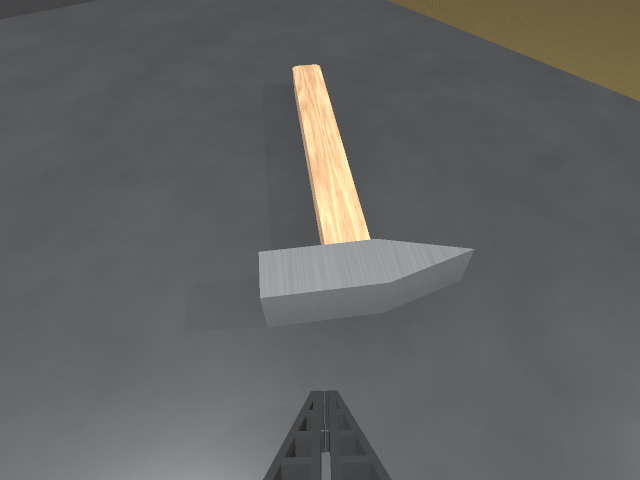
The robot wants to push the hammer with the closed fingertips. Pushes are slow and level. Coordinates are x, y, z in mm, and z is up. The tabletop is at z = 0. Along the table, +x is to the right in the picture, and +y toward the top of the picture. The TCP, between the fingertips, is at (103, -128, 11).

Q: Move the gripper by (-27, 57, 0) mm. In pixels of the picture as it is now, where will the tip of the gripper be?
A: (270, 286)

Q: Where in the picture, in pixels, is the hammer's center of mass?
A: (342, 258)

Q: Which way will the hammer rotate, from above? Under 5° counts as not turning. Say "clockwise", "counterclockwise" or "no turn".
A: clockwise

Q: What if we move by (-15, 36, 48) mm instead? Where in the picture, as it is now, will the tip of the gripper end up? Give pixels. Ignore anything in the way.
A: (282, 259)

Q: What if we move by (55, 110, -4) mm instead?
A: (413, 216)

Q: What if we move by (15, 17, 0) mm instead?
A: (358, 360)

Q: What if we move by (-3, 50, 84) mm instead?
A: (312, 158)
